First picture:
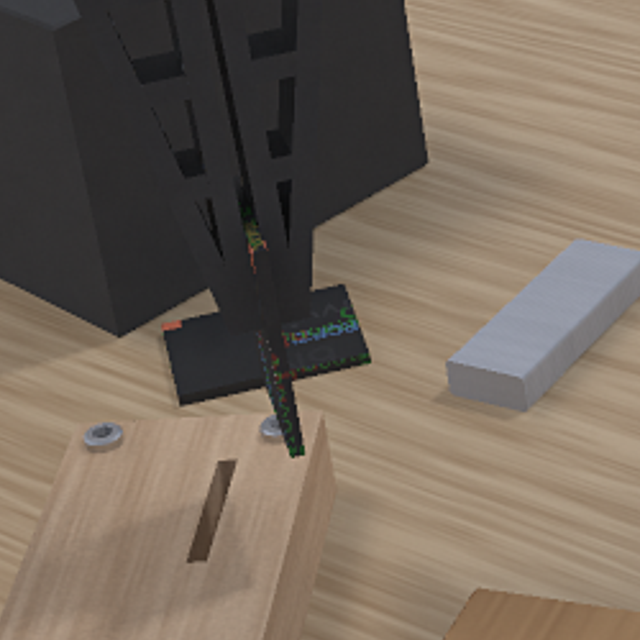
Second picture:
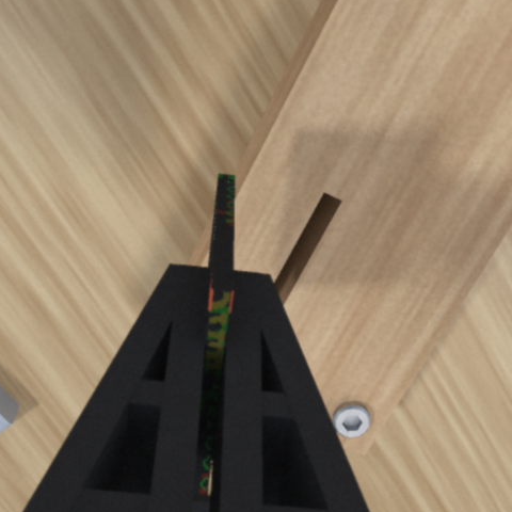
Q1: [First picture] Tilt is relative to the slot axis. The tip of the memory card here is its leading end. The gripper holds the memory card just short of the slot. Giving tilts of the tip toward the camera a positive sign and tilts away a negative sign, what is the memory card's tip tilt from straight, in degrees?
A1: +2°
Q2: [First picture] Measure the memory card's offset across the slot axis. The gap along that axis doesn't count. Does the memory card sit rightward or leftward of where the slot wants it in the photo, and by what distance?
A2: Rightward, 12.3 mm
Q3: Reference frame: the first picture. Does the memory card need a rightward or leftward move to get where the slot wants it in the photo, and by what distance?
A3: Leftward, 12.3 mm
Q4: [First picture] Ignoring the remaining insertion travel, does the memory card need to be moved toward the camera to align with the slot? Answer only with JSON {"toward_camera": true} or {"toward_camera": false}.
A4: {"toward_camera": false}
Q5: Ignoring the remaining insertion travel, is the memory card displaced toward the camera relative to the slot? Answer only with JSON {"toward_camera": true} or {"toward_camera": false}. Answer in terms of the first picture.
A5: {"toward_camera": true}
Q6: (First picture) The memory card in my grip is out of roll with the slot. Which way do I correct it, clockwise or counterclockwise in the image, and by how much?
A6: Clockwise, by 19°.
